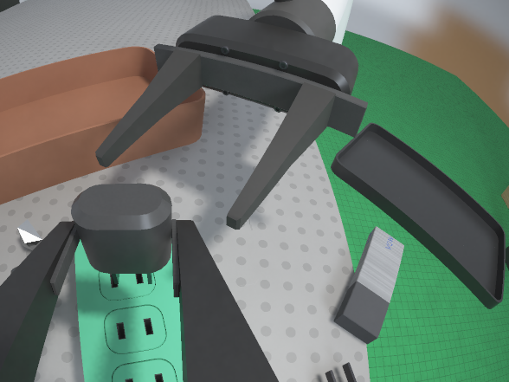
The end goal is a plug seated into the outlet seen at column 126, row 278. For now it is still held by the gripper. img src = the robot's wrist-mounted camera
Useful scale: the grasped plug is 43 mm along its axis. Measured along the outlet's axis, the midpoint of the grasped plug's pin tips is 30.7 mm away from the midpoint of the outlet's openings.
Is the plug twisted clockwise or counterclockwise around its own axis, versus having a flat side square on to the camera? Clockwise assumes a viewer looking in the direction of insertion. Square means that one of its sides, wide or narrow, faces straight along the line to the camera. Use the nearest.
clockwise
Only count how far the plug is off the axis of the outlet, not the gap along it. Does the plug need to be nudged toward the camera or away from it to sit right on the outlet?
Away from it
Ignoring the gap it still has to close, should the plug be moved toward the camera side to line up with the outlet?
No
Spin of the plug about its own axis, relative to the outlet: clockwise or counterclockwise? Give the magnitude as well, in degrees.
11.2° clockwise
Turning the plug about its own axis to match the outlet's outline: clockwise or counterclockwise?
counterclockwise
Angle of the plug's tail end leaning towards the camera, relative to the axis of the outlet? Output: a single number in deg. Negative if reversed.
-1.2
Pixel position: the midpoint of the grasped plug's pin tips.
(133, 277)
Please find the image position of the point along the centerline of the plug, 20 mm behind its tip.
(128, 247)
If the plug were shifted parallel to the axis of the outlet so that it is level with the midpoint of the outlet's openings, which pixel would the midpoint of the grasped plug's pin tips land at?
(138, 308)
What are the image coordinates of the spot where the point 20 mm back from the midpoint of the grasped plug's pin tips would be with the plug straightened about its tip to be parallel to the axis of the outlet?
(129, 248)
